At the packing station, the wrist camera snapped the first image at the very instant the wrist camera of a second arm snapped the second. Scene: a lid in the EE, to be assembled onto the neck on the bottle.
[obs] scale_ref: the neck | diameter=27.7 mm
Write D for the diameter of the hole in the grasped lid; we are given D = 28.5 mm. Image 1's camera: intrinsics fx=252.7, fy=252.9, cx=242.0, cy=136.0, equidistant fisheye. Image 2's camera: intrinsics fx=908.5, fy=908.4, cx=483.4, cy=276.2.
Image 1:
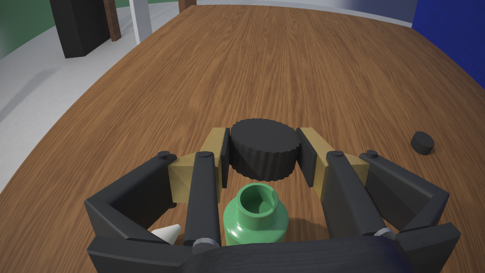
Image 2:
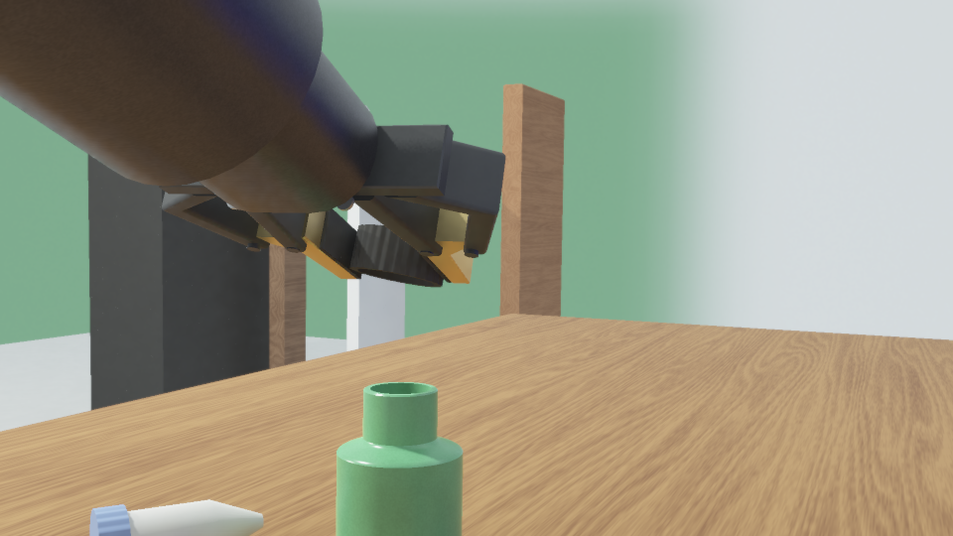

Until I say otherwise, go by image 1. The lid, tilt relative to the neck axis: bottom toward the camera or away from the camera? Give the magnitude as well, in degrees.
toward, 13°

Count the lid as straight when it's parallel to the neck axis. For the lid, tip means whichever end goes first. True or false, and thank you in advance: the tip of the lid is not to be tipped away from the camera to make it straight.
False

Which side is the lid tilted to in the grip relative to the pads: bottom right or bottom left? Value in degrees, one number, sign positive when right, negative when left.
-6

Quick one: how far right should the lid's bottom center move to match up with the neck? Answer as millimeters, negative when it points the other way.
0

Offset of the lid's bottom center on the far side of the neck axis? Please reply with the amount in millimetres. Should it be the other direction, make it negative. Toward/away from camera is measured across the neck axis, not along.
-5
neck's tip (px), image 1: (257, 198)
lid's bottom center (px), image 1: (261, 160)
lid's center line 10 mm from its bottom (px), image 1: (264, 143)
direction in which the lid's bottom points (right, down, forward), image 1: [-0.11, 0.87, 0.47]
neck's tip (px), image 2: (400, 388)
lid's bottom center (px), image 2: (396, 277)
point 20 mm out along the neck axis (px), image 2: (401, 335)
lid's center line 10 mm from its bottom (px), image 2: (401, 250)
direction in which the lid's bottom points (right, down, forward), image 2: [-0.19, 0.98, -0.11]
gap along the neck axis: 42 mm
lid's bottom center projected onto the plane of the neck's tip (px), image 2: (395, 390)
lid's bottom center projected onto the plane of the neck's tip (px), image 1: (257, 205)

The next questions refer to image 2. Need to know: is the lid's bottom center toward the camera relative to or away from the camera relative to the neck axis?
toward

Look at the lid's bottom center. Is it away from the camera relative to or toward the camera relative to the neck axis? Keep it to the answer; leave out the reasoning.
toward
